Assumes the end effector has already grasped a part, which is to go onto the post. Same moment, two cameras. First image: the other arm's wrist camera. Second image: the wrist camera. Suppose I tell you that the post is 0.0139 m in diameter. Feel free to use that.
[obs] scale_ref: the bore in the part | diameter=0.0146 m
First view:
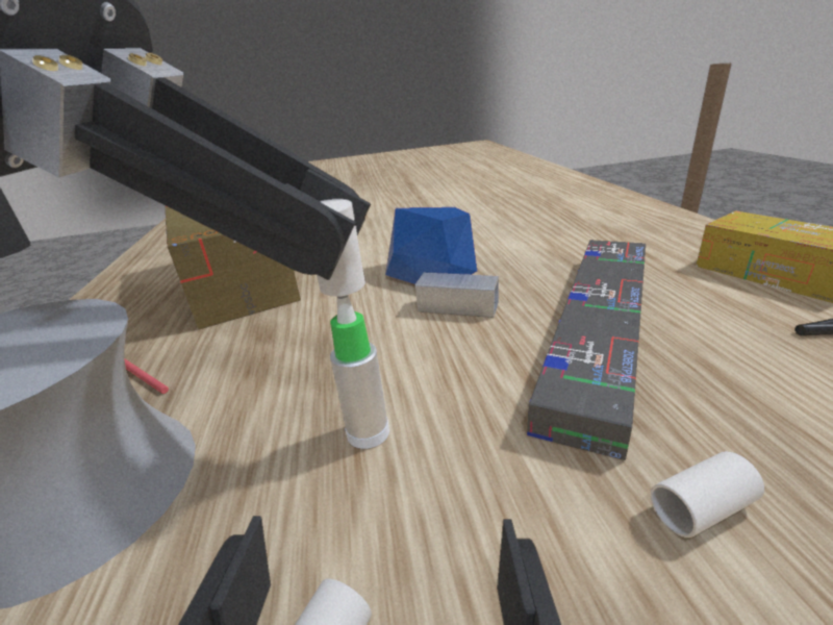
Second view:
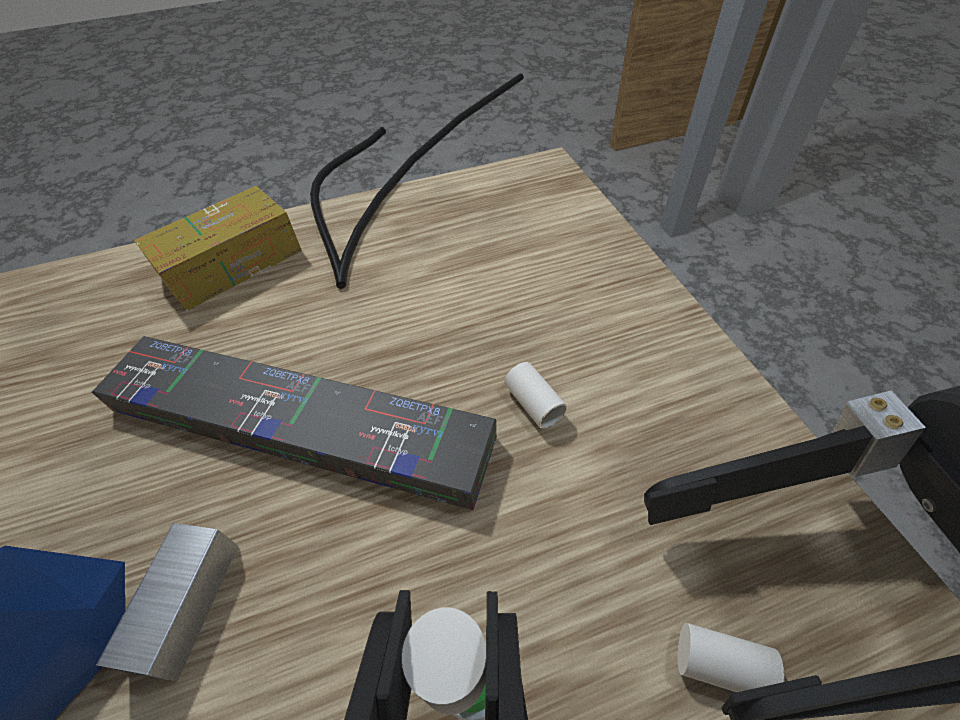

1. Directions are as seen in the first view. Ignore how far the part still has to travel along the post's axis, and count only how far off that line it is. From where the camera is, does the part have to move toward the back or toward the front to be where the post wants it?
front

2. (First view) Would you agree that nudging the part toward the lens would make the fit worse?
No

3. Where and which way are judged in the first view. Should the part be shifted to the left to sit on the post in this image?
Yes

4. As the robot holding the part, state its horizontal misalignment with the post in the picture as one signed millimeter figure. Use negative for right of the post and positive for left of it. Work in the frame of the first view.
-0.7 mm
